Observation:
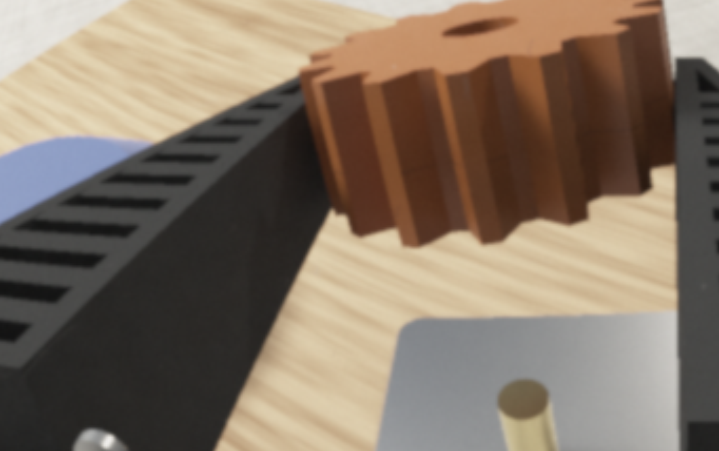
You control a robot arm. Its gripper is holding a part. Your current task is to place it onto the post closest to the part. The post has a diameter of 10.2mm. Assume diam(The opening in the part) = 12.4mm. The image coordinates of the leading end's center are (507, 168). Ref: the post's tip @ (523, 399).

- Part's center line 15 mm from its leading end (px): (489, 79)
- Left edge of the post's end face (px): (497, 403)
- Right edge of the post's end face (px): (549, 394)
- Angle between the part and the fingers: 96.2°
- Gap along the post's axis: 49.2 mm
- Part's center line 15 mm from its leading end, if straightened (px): (496, 90)
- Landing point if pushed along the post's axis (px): (536, 363)

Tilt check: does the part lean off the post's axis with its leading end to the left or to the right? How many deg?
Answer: 3.2° right

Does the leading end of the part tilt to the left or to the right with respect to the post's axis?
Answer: Right

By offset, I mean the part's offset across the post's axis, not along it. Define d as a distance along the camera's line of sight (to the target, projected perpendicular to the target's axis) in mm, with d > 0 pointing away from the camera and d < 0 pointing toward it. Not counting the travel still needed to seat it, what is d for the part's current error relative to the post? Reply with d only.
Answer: 8.4

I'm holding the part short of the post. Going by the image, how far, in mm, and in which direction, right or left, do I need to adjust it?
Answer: 3.8 mm, left

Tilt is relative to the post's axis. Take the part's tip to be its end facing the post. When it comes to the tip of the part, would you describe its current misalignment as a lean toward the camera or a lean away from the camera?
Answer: Toward
